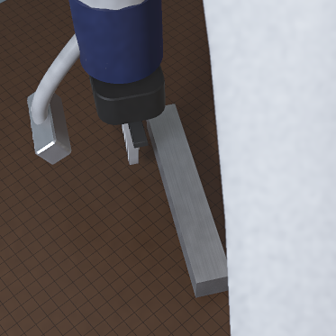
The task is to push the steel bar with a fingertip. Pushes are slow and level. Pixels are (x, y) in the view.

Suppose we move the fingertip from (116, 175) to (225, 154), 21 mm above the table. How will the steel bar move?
It slides, and turns clockwise by about 35° (seen from above).
